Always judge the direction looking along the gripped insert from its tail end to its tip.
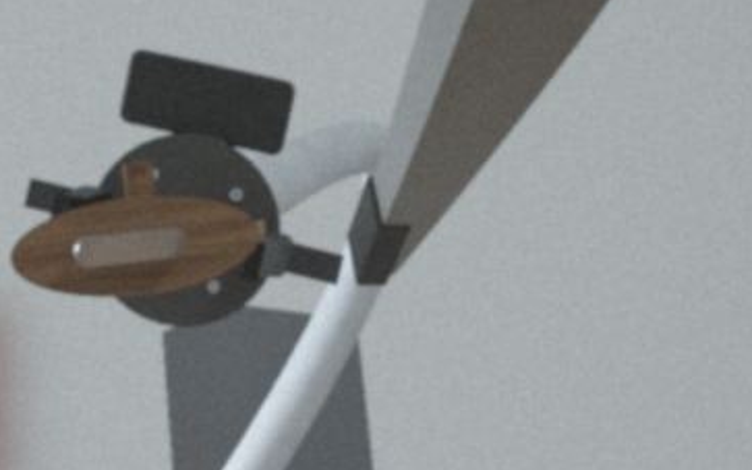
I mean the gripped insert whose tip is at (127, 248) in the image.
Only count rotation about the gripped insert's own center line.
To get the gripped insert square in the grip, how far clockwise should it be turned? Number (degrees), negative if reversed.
-20
